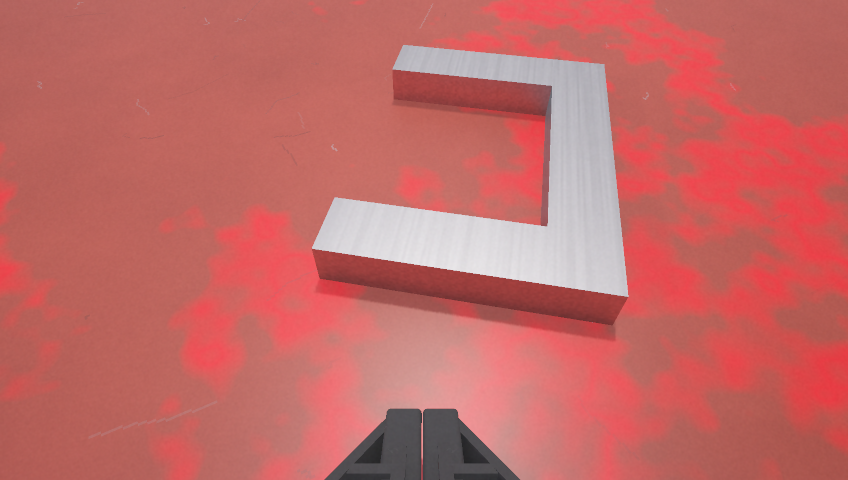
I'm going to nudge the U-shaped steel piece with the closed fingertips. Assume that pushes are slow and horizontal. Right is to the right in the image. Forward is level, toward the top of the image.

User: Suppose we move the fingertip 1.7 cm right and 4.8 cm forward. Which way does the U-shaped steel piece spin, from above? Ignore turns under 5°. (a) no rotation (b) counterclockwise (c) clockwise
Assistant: a

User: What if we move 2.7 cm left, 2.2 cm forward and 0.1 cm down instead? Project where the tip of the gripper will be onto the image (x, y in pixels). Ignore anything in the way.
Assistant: (300, 336)

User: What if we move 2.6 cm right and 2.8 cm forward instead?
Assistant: (539, 313)

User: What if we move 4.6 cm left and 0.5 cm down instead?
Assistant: (187, 448)

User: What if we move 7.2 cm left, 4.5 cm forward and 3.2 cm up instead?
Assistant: (56, 150)
